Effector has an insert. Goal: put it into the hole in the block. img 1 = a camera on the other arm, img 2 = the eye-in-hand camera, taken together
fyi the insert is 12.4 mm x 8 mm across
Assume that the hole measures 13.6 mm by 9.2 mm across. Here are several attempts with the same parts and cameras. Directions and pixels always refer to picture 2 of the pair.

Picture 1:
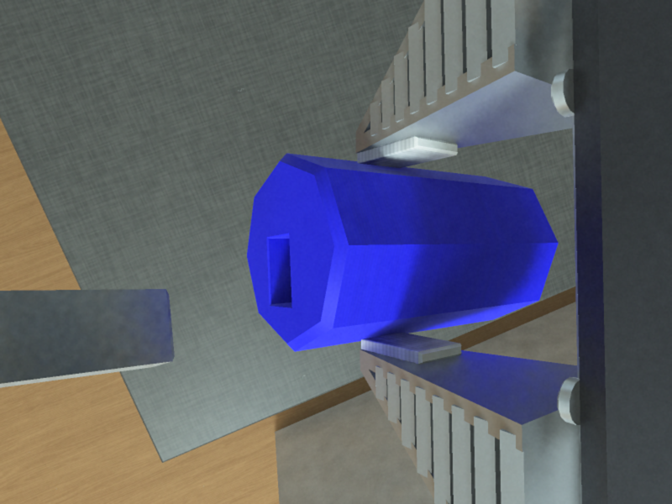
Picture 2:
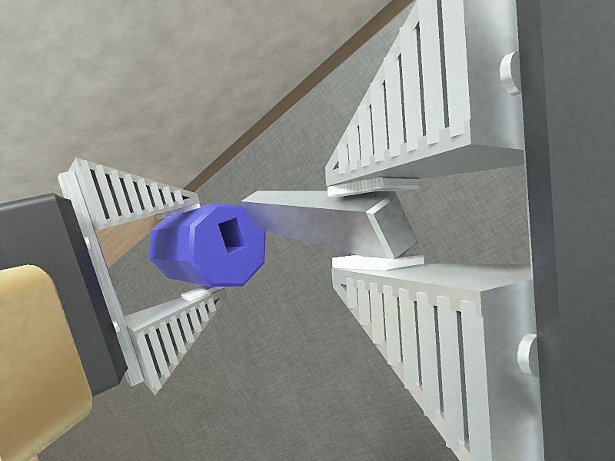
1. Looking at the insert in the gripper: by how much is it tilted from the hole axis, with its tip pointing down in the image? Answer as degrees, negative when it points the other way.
-6

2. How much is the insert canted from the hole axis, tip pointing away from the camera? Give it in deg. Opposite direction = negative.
11

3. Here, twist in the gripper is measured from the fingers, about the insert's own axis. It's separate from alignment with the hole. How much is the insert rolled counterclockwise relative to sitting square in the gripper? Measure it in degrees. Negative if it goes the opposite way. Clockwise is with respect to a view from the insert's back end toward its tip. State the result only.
29

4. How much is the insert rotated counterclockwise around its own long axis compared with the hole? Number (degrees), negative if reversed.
14

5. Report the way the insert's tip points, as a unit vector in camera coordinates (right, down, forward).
[-0.42, -0.09, 0.90]

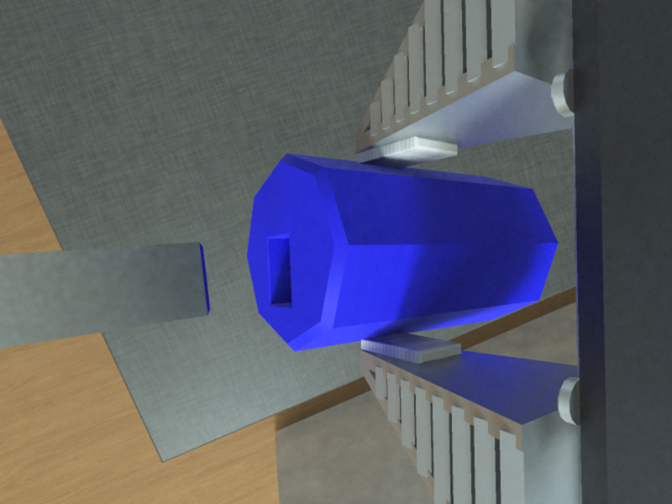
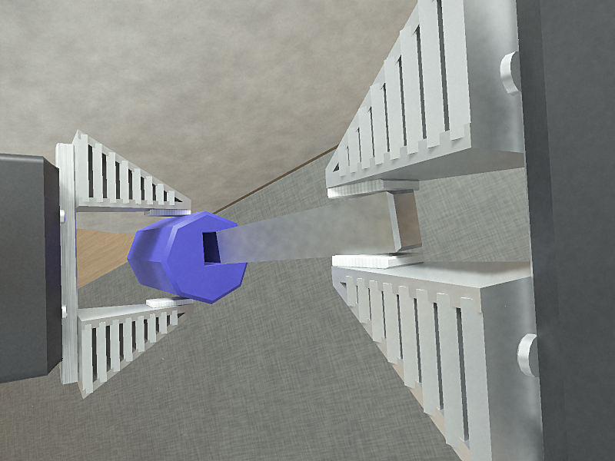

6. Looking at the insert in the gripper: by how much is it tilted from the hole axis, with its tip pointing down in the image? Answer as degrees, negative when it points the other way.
3

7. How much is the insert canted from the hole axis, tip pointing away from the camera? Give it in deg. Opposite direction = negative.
1

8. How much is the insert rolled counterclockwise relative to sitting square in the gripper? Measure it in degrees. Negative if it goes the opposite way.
4

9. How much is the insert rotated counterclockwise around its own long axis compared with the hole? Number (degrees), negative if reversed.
4

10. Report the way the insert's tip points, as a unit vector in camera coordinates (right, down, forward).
[-0.56, 0.09, 0.82]

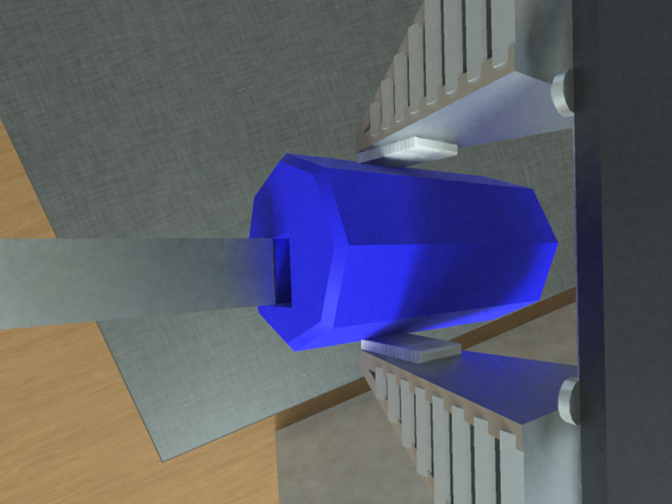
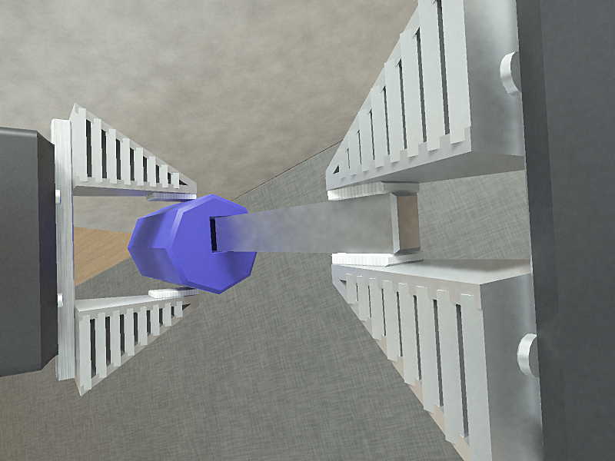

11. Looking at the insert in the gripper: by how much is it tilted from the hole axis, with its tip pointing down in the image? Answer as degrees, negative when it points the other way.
0

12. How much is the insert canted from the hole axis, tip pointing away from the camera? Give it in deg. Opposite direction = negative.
0

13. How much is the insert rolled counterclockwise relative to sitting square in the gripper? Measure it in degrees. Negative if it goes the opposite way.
0

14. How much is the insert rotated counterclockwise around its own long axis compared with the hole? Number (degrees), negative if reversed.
0

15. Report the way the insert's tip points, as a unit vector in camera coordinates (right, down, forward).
[-0.58, 0.03, 0.82]
